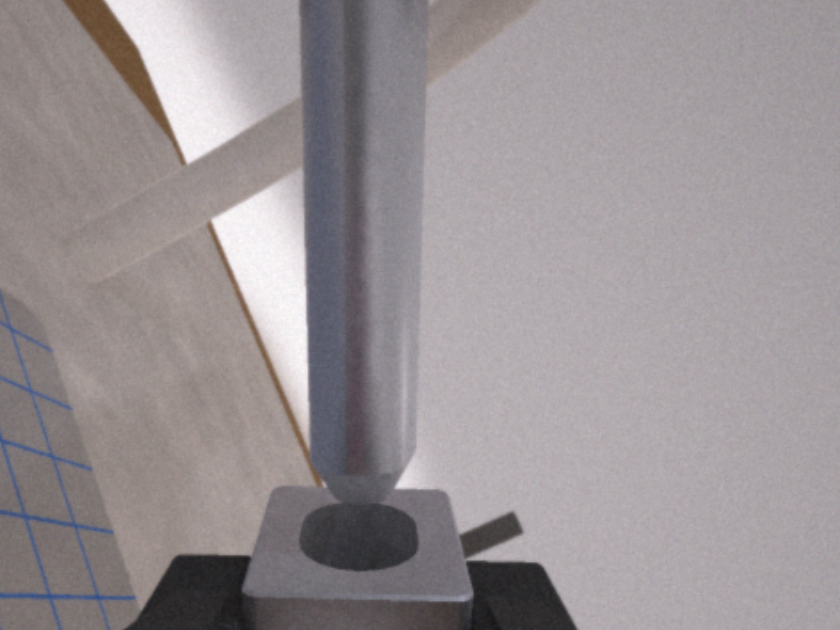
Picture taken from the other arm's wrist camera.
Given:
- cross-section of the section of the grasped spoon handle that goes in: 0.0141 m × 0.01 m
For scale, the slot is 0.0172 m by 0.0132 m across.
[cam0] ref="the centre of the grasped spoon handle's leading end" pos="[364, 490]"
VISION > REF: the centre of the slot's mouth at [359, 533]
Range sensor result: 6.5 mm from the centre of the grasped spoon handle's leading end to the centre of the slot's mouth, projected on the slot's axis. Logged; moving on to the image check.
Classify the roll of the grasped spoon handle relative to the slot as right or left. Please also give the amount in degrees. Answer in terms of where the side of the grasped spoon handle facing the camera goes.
left, 14 degrees
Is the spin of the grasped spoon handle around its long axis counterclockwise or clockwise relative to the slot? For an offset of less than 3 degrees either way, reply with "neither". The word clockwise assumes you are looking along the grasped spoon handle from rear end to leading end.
clockwise
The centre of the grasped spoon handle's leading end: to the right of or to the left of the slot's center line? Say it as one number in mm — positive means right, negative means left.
0.4
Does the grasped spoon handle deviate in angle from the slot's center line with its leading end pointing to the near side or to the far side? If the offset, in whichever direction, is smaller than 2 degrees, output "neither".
near side
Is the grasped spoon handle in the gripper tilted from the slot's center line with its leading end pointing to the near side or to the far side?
near side
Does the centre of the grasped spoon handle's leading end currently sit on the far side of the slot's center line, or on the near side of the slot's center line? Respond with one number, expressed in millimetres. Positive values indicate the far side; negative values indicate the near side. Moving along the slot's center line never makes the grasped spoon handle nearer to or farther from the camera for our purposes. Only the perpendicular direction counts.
-2.7
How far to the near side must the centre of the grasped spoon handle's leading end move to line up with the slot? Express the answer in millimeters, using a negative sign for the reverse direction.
-2.7
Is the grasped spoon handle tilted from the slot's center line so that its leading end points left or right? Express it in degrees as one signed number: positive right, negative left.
1
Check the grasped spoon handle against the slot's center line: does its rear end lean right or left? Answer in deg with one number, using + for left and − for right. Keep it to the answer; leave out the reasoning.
1
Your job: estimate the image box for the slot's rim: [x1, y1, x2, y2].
[299, 501, 418, 570]
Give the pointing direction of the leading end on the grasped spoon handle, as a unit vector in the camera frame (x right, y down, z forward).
[0.00, 0.94, 0.34]
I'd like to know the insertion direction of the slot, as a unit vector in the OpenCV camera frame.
[-0.02, 0.92, 0.39]
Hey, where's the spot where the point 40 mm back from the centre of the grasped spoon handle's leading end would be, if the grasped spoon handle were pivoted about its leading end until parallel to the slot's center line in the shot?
[375, 56]
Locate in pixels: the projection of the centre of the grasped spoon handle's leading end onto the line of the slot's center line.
[360, 480]
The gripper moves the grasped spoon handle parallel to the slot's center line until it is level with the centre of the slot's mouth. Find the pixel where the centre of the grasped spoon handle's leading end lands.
[362, 544]
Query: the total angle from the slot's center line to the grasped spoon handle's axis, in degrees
3 degrees
